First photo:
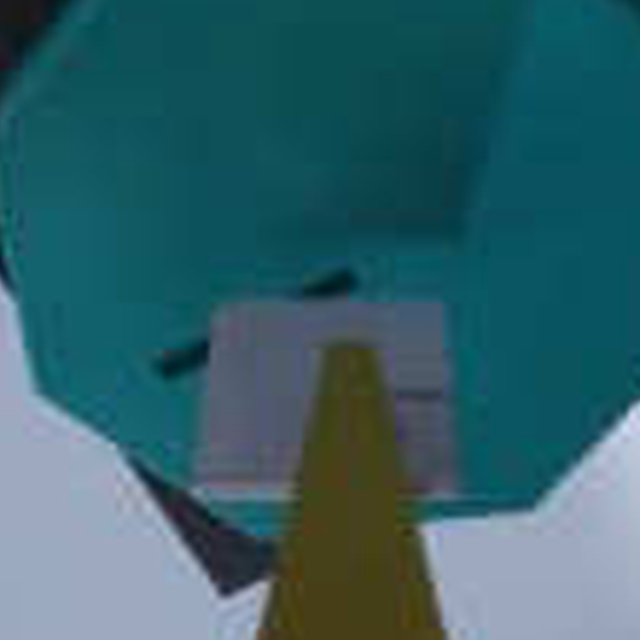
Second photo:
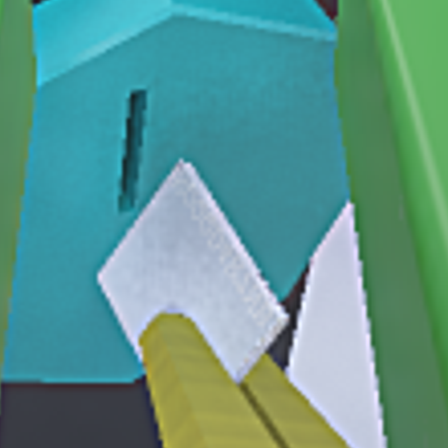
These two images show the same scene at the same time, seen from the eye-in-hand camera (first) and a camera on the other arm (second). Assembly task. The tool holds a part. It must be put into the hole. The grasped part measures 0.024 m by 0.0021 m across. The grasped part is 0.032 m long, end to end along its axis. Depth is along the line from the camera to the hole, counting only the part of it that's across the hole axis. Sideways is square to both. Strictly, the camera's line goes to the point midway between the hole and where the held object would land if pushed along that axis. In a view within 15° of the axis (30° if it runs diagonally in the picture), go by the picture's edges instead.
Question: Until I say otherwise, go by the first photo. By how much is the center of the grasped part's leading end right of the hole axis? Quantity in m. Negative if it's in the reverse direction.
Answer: 0.0078
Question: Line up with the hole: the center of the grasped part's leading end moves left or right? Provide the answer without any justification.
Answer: Left
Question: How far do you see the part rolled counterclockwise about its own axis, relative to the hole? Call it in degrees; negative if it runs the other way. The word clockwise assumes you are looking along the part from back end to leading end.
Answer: -29.3
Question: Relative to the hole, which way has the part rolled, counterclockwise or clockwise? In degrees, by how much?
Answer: Clockwise, 29.3°
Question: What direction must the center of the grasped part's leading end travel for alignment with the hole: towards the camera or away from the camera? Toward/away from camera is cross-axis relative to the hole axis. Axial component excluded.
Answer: Away
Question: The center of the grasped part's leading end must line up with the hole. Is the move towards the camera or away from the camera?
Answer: Away
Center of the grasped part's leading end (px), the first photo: (329, 307)
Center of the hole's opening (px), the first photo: (255, 325)
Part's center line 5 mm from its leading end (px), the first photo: (329, 332)
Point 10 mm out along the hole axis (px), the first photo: (251, 376)
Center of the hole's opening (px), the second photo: (132, 153)
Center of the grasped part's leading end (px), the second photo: (142, 220)
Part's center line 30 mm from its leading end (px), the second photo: (228, 370)
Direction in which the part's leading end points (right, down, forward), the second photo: [-0.37, -0.60, 0.71]
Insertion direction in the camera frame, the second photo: [-0.36, -0.59, 0.72]
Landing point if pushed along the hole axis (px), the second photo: (129, 198)
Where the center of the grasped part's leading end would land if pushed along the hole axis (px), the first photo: (330, 284)
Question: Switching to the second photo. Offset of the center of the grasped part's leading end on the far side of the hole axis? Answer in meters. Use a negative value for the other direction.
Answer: 0.0088
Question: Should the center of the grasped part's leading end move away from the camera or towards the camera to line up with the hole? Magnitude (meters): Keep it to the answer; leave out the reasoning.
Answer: Towards, 0.0088 m
